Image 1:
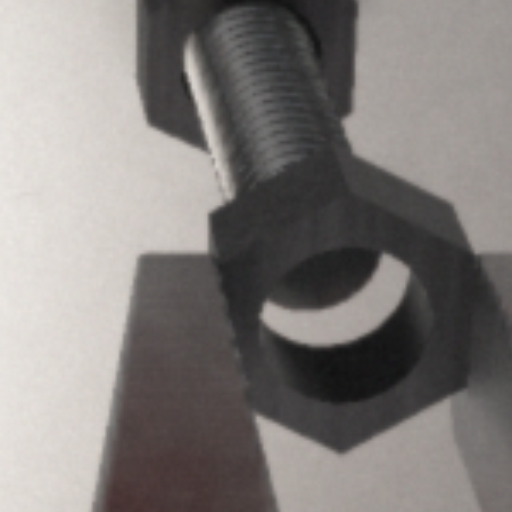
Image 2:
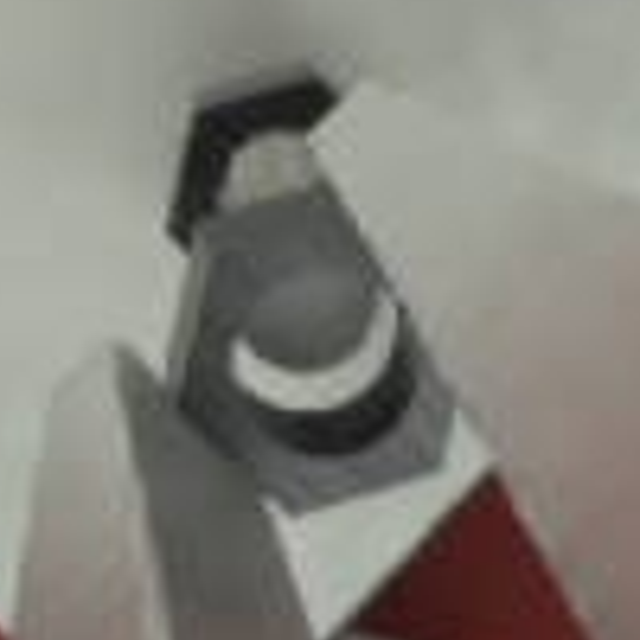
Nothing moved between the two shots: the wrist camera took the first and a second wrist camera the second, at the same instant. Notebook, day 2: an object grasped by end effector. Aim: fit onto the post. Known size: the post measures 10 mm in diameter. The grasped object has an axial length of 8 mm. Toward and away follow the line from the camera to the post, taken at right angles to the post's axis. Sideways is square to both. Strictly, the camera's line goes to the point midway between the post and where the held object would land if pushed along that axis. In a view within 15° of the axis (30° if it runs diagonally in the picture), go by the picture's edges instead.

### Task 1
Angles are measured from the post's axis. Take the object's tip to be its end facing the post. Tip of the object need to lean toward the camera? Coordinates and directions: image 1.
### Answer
Yes
